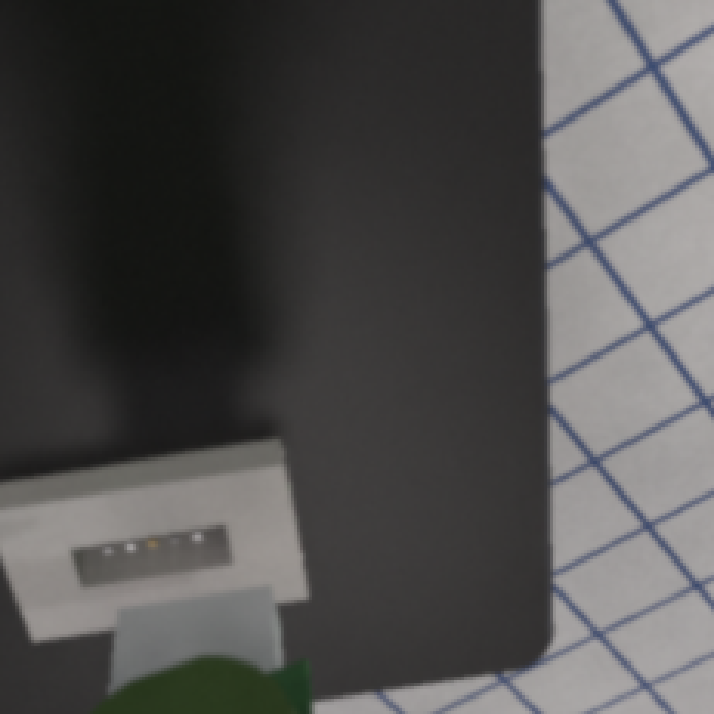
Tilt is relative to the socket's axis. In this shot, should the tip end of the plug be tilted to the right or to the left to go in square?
It should be tilted to the left.
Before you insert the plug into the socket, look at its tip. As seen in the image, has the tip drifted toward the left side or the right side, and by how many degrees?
The right side, 3 degrees
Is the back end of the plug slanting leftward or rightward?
It slants leftward.
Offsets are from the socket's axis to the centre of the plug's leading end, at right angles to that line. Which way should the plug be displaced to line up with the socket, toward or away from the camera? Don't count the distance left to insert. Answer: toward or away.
toward
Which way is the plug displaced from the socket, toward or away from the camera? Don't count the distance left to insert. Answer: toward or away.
away
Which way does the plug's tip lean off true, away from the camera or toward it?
Away
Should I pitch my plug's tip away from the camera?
No.
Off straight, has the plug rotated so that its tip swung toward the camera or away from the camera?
Away from the camera
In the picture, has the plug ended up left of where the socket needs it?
No
